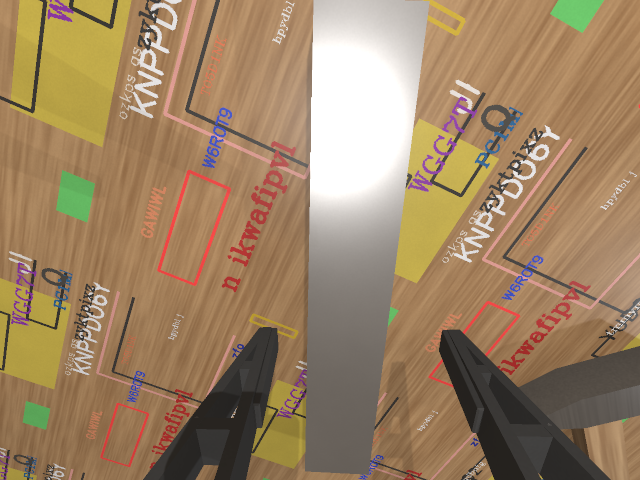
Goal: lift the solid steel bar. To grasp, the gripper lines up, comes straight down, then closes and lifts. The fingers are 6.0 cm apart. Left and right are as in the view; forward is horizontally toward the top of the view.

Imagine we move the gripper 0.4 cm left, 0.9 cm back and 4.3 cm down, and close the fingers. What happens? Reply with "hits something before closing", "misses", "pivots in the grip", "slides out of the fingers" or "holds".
holds
